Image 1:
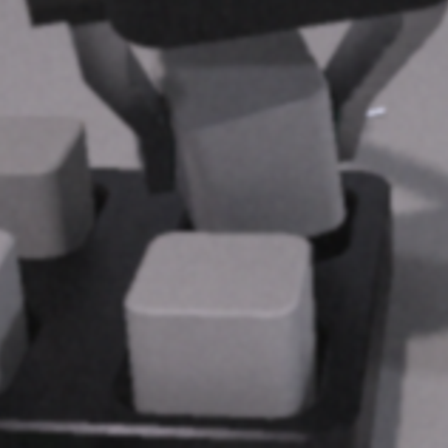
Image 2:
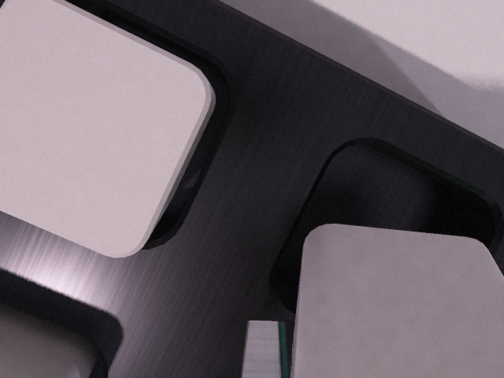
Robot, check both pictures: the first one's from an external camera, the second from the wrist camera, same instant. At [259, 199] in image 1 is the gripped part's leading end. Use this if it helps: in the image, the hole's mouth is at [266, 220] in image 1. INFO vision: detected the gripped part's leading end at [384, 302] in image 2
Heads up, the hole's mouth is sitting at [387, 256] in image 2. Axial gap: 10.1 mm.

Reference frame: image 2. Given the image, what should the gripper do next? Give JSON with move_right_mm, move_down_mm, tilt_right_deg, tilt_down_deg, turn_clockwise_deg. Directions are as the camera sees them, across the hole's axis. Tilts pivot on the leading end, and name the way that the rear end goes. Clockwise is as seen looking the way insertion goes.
{"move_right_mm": 3.8, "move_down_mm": -7.2, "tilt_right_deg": 10, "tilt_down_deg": -16, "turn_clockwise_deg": 23}

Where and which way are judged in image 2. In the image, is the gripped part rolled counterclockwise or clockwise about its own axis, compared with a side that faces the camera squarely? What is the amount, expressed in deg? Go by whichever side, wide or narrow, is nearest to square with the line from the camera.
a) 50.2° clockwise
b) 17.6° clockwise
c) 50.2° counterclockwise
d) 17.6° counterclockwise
b
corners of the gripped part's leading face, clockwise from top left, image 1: [178, 176], [304, 138], [346, 225], [212, 265]
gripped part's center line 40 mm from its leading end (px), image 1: [238, 84]
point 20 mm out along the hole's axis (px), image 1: [263, 153]
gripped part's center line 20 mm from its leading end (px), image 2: [397, 372]
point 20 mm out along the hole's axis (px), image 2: [420, 286]
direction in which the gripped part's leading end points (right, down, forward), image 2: [0.11, -0.43, 0.89]
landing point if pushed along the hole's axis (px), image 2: [370, 285]
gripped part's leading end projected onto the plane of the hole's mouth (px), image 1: [261, 234]
